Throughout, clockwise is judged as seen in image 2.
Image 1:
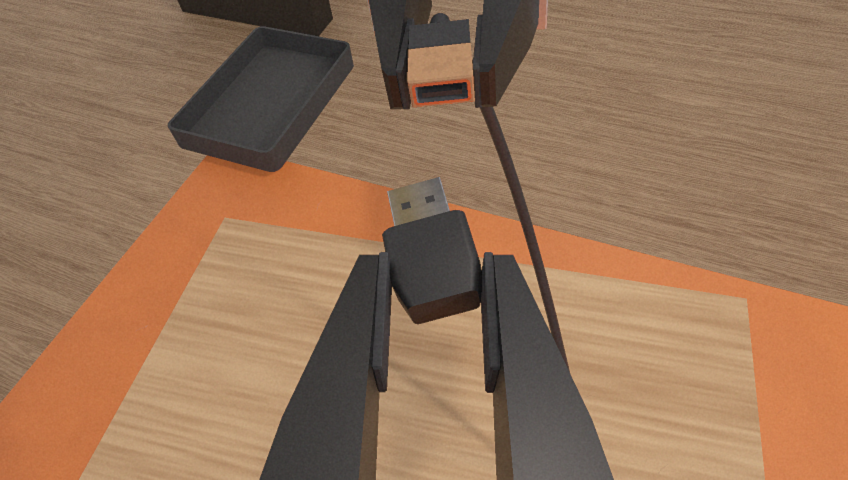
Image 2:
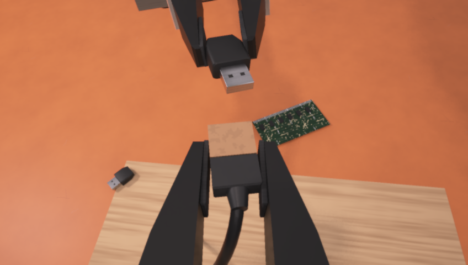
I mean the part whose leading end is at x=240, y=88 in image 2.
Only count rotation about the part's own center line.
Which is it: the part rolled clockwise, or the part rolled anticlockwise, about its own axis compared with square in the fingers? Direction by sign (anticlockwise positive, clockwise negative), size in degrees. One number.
-10
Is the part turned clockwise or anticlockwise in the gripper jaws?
clockwise
